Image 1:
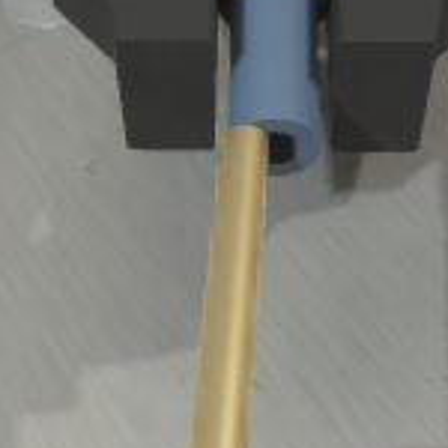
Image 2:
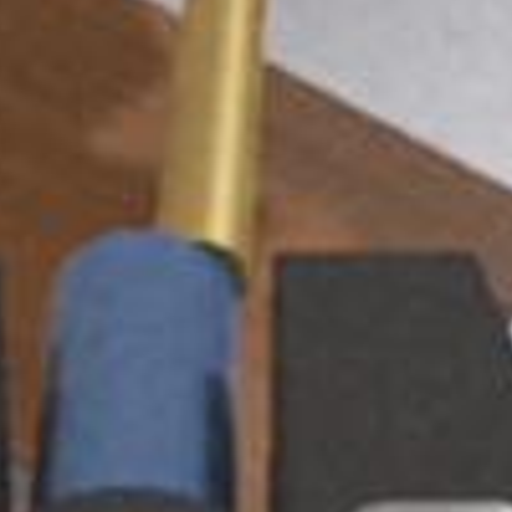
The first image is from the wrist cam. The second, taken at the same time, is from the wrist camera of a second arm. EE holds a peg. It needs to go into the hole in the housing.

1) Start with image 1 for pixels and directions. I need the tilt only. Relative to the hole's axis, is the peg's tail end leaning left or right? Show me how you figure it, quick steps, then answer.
Tip at (244, 141)
30 mm back along its center line: (221, 420)
If it were straight, that would be at (241, 430)
The difference has a component of 19.8 px left
At about 12.25 px/mm, that's 19.8 / 12.25 = 1.6 mm
Its tail end leans asin(1.6 / 30) = 3° that way, so its tip points right
Final answer: Left

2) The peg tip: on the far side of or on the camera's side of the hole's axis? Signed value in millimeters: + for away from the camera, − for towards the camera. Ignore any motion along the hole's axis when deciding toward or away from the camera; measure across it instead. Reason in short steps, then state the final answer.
Image 1: tip at (244, 141), hole at (274, 148)
Image 2: tip at (200, 278), hole at (141, 307)
Let g be the gap along the axis, d the offset away from image 1's camera, and s the offset to the right in image 1
s ≈ -2.8 mm
In image 1 it looks -0.7 mm out along the axis: 0.79 g + 0.61 d + 0.01 s = -0.7
In image 2 it looks 1.4 mm out along the axis: 0.61 g - 0.79 d - 0.03 s = 1.4
Solving: g = 0.3 mm, d = -1.5 mm
Final answer: -1.5

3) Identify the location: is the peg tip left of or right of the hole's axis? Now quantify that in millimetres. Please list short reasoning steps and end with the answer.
Tip at (244, 141), hole at (274, 148)
Gap along the axis ≈ 0.3 mm
Pushed straight in, it lands at (244, 138)
Its miss has a component of 29.5 px left
Scale that way ≈ 10.53 px/mm
Offset = 29.5 / 10.53 = 2.8 mm
Final answer: 2.8 mm left

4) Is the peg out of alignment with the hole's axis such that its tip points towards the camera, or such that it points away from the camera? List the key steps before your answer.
If it were straight, the peg would be seen about 52° from end-on
It's seen about 49° from end-on
Its tail end leans 52 - 49 = 3° towards the camera, so its tip points away from the camera
Final answer: Away
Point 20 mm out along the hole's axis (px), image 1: (274, 330)
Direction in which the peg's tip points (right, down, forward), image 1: [0.08, -0.80, 0.60]
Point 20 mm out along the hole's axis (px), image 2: (150, 84)
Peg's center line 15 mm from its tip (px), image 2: (216, 95)
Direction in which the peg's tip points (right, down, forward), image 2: [-0.05, 0.49, -0.87]
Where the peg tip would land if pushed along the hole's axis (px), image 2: (200, 282)
